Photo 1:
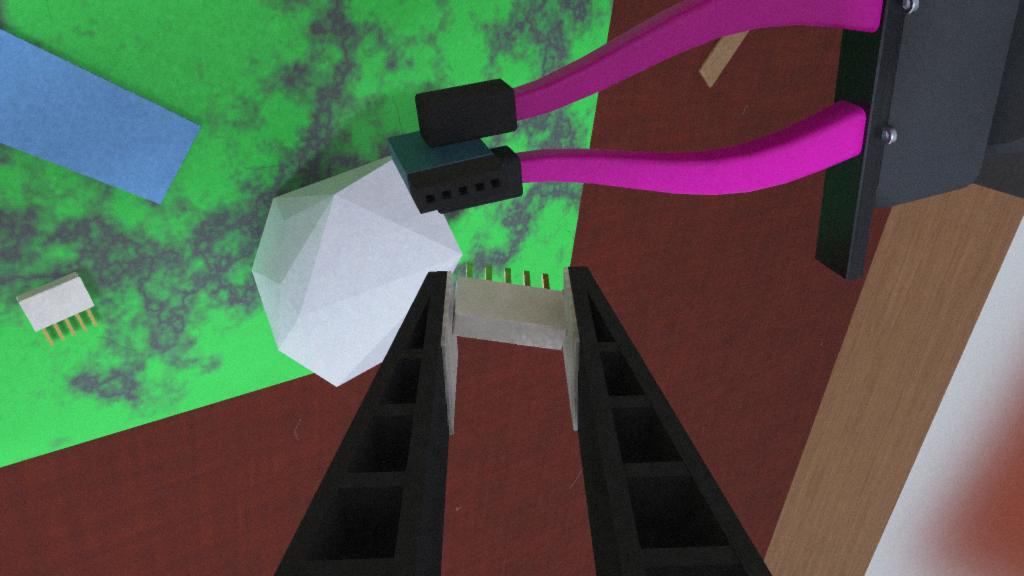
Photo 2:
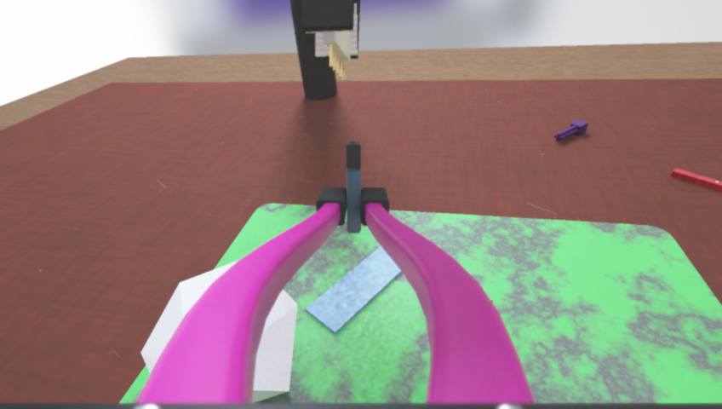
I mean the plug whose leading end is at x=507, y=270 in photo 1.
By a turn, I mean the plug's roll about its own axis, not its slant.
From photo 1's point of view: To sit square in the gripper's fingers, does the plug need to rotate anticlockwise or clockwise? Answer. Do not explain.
anticlockwise
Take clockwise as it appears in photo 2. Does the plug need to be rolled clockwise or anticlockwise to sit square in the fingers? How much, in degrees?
12° clockwise
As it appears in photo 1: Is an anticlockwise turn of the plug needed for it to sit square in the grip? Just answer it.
yes
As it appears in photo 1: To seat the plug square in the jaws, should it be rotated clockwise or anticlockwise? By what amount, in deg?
12° anticlockwise
